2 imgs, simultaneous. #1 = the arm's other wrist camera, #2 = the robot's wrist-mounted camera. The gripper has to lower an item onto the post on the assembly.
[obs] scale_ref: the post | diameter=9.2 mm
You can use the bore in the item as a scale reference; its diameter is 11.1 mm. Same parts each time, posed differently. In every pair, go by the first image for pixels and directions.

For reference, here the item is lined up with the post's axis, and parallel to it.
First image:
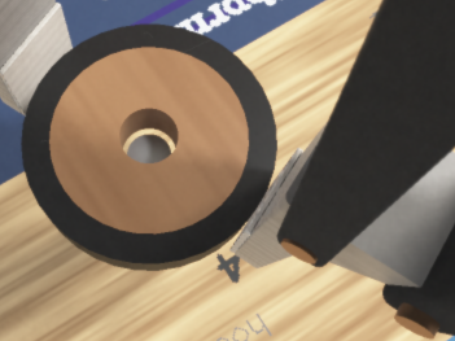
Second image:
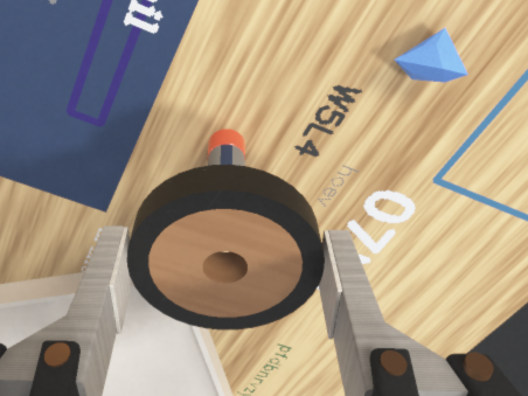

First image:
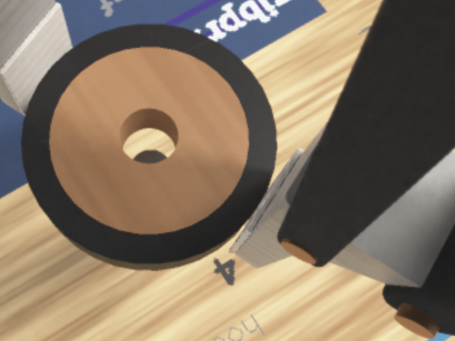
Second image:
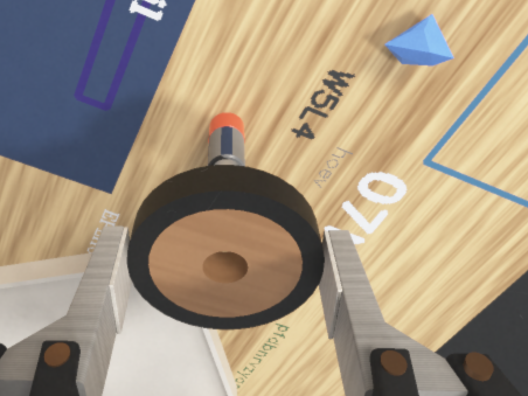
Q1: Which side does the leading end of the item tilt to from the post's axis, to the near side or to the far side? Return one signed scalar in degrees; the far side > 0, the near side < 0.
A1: 0
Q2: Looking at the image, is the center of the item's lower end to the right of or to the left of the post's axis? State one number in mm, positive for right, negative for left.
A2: 0
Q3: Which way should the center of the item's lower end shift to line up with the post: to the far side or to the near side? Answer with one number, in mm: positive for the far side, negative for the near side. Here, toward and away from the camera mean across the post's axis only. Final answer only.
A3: 0
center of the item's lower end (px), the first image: (149, 153)

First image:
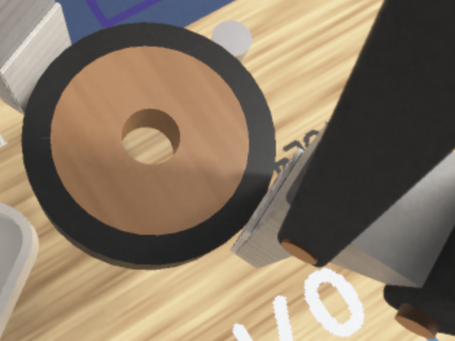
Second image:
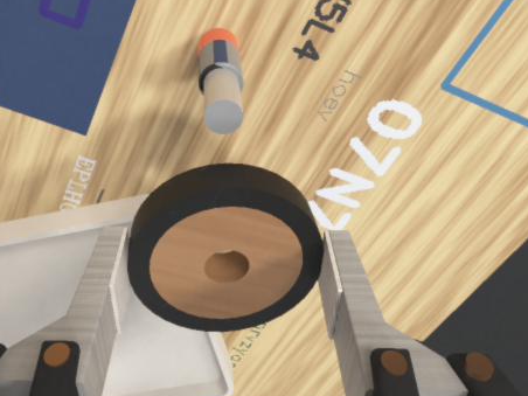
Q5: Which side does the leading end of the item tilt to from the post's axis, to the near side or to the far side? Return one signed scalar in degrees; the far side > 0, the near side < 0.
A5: 0
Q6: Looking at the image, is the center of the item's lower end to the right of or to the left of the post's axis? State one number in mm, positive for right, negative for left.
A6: -11
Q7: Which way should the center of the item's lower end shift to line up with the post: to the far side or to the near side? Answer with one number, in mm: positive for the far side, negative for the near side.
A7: +33
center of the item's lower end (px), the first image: (146, 152)

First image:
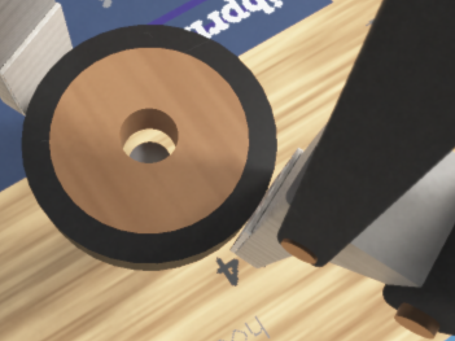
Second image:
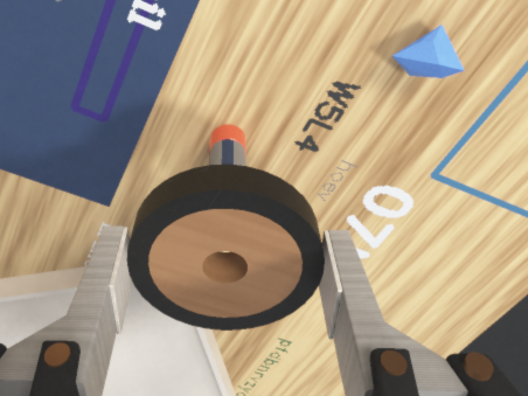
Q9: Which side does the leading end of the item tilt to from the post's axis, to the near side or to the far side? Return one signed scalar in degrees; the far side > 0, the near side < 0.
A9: 0
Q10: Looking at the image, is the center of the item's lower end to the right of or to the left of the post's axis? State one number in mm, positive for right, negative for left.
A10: 0
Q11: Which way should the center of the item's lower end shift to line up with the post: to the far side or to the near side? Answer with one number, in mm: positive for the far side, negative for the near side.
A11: 0
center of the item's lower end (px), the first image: (149, 154)

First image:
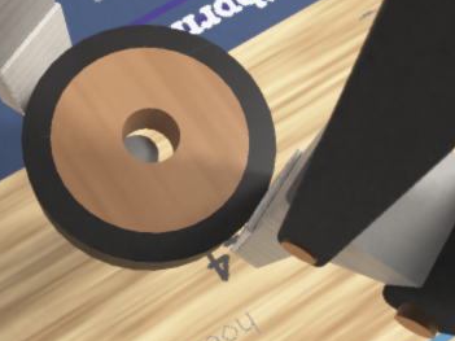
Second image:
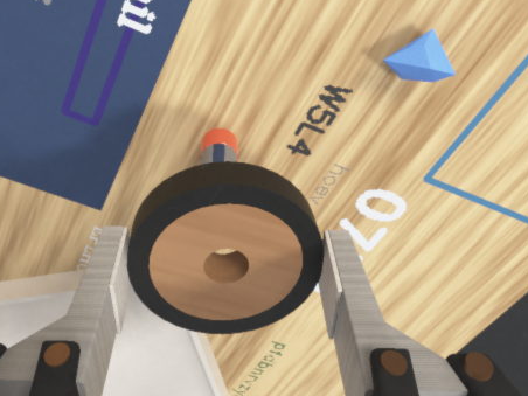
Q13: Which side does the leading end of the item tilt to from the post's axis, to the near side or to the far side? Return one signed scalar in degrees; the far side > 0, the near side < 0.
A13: -1
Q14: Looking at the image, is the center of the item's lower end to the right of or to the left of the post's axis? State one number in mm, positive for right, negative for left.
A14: +2
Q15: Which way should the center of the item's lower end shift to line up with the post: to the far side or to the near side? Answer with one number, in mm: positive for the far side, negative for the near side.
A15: +1
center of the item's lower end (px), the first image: (146, 154)

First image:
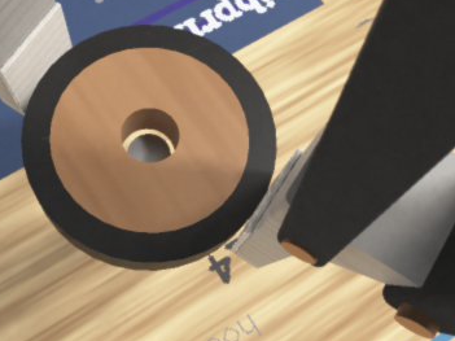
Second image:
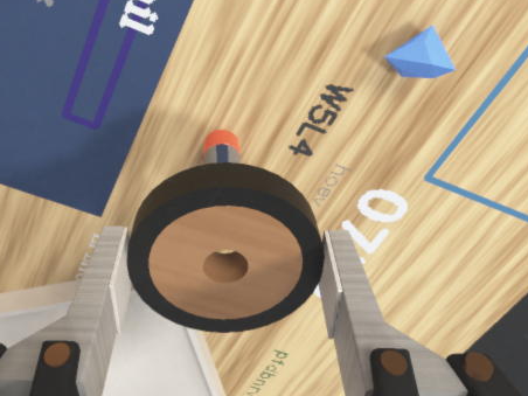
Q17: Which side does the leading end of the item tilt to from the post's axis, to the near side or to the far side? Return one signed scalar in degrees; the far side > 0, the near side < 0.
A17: 0
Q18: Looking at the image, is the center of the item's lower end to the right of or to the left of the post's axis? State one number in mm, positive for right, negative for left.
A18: 0
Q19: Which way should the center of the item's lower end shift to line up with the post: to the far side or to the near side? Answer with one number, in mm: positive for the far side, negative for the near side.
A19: +1
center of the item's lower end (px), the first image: (147, 154)
